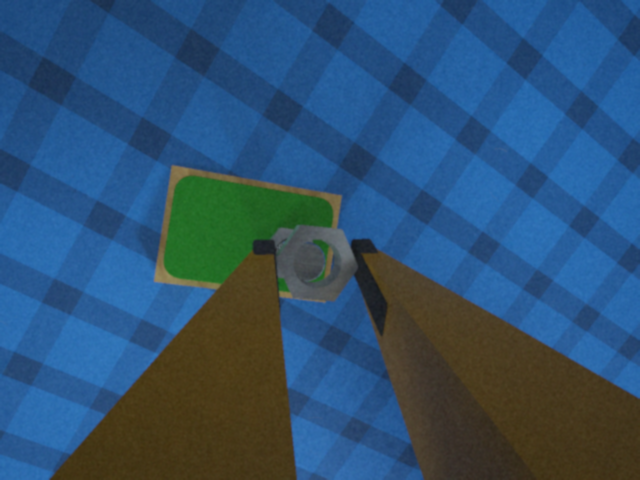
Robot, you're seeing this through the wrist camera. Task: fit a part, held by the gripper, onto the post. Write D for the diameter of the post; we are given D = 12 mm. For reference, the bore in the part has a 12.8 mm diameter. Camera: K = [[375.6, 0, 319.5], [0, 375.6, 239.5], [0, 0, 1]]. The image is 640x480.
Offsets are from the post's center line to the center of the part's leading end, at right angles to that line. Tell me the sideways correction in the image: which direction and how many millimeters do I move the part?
Left, 1.8 mm

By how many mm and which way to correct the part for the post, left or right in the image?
1.8 mm left
